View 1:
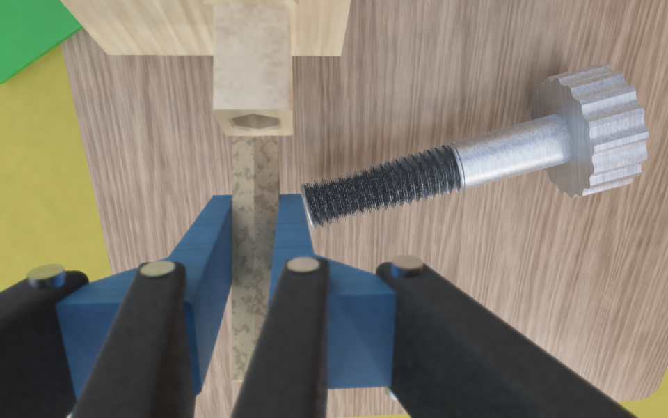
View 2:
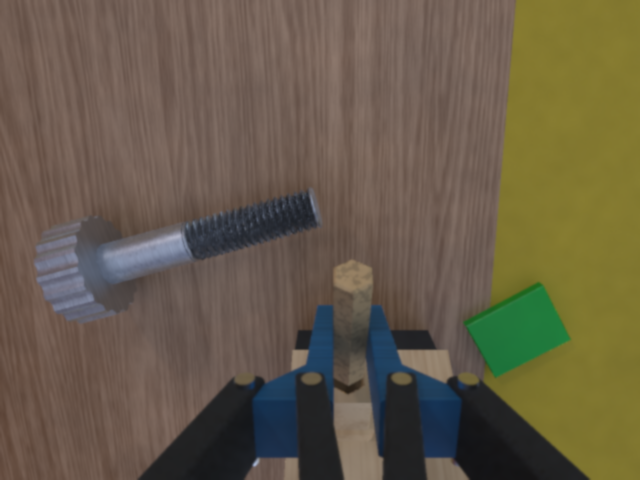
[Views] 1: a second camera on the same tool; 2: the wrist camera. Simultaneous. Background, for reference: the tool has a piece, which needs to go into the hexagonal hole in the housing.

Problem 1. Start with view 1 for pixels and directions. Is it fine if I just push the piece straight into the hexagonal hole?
Yes. It's lined up and straight, so push it straight in.
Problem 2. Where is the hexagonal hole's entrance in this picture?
(256, 123)
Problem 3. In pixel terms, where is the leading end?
(256, 143)
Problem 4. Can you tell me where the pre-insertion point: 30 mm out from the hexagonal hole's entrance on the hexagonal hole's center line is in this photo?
(256, 253)
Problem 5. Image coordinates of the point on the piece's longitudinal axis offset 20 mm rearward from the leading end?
(256, 230)
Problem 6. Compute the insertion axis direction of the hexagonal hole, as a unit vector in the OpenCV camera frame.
[-0.03, -0.99, 0.14]
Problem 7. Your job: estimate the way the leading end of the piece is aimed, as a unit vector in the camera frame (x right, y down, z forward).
[-0.03, -0.99, 0.14]
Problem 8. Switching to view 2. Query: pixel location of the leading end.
(348, 370)
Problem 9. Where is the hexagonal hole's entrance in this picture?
(347, 377)
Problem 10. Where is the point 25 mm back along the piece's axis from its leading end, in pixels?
(350, 330)
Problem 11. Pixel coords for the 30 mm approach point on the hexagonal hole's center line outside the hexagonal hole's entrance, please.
(350, 331)
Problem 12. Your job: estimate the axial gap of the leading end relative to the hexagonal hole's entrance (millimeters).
4.8
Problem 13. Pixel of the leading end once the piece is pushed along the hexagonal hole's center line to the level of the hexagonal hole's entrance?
(347, 377)
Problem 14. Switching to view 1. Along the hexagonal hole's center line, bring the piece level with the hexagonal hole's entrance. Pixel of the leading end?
(256, 123)
